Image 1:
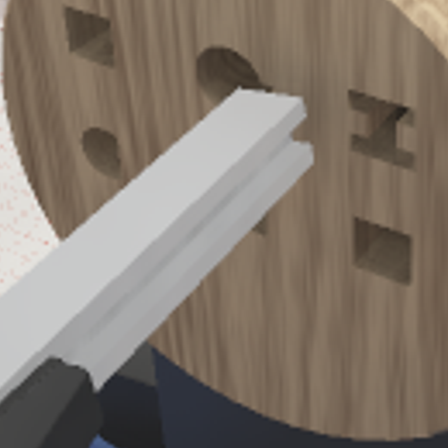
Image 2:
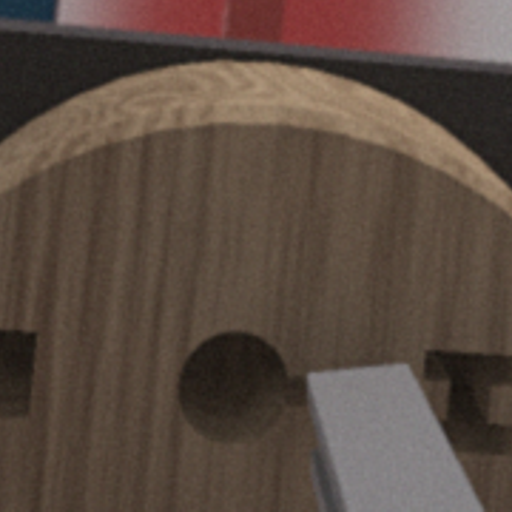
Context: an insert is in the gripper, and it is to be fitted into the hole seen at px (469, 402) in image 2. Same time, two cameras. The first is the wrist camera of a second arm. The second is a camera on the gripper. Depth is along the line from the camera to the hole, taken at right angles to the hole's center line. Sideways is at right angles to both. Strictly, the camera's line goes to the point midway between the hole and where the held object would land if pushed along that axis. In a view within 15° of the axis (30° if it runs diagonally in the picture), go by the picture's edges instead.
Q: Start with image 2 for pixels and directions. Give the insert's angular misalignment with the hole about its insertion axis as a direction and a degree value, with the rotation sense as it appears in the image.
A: anticlockwise 8 deg

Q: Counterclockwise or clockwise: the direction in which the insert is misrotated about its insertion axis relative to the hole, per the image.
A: counterclockwise

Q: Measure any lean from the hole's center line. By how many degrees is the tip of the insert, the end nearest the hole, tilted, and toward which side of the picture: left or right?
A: 2° to the left

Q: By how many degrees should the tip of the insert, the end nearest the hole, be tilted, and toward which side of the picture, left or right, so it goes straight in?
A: 2° to the right

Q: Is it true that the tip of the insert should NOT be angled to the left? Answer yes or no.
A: yes

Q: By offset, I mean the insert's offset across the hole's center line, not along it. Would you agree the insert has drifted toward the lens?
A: Yes

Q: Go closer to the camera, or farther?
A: Farther.

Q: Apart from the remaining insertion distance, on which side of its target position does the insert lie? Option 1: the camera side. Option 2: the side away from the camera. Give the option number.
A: 1

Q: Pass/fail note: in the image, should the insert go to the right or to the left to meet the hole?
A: To the right

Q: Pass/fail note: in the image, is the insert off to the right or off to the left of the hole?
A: Off to the left
